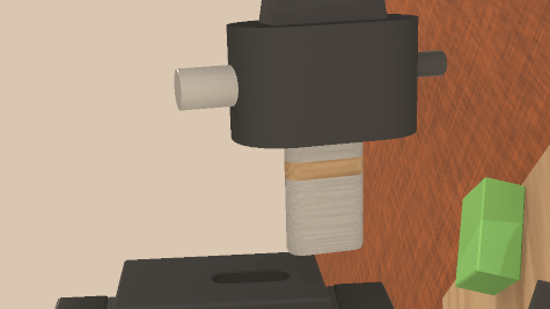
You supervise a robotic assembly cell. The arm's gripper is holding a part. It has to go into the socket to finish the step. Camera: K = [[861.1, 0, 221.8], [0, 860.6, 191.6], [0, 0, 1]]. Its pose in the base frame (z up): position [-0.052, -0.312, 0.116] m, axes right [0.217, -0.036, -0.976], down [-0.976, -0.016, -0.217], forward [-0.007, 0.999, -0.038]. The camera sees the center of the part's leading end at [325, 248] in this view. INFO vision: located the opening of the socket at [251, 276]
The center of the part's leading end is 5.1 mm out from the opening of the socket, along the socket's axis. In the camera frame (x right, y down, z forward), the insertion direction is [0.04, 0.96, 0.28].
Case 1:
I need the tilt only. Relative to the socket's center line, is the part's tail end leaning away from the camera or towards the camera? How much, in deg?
1° away
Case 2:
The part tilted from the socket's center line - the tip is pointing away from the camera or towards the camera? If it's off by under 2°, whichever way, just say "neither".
neither
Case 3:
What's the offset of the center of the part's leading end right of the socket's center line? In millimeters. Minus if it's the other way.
11
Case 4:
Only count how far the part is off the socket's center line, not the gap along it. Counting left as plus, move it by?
11 mm
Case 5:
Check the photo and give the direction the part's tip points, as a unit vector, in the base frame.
[-0.93, 0.24, -0.26]
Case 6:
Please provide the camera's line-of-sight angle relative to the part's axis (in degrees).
71
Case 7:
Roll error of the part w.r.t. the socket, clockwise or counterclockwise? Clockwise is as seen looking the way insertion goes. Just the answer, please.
counterclockwise
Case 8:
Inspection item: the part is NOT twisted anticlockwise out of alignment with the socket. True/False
False
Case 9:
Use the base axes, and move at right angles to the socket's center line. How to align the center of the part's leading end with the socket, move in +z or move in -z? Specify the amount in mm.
10 mm +z
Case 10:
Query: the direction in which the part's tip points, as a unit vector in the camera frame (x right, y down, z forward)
[0.04, 0.96, 0.26]
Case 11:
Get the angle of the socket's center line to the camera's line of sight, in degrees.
68
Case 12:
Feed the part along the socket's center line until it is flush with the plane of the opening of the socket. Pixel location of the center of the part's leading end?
[325, 281]
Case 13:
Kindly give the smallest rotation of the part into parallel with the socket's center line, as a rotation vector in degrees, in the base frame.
[0, 0, -1]
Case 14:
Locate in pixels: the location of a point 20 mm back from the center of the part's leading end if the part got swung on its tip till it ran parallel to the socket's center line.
[323, 110]
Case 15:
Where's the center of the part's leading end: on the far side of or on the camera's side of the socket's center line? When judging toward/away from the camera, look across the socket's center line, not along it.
camera's side
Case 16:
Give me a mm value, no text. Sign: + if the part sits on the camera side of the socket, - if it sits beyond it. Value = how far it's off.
2
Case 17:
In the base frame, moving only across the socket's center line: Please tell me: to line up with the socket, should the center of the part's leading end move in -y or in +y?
+y
